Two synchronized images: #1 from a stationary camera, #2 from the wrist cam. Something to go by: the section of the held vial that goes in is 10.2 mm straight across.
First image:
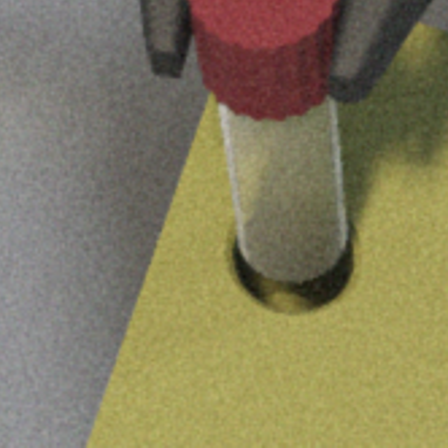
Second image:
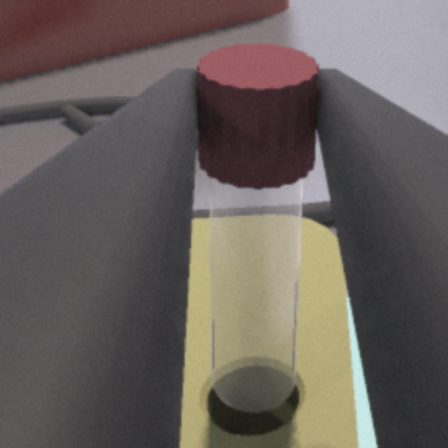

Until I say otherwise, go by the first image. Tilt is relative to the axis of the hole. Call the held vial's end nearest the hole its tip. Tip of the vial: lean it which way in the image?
Left
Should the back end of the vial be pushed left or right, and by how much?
Right, 7°
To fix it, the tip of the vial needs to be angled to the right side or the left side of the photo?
It needs to be angled to the left side.
